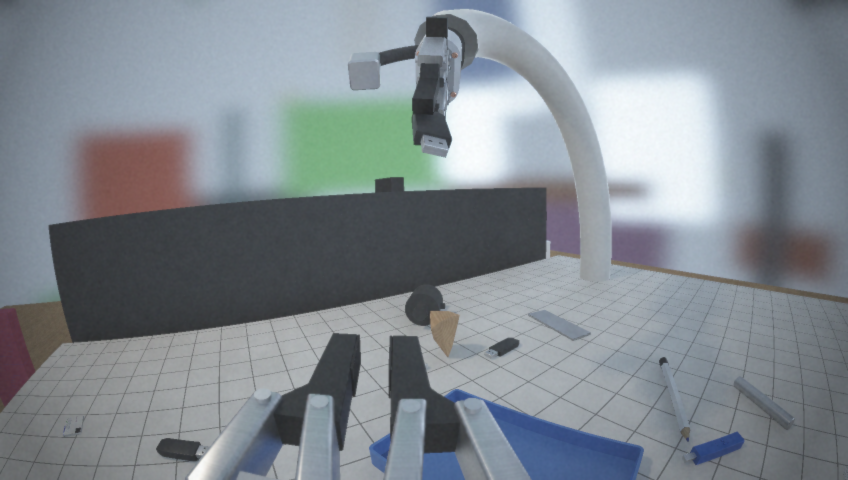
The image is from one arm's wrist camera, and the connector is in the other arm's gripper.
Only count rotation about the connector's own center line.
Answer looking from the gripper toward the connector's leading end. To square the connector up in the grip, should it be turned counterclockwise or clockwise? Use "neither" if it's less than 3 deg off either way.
clockwise

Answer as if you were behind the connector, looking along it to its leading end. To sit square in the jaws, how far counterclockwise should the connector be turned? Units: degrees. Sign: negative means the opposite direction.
-16.5

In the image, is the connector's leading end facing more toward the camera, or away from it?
toward
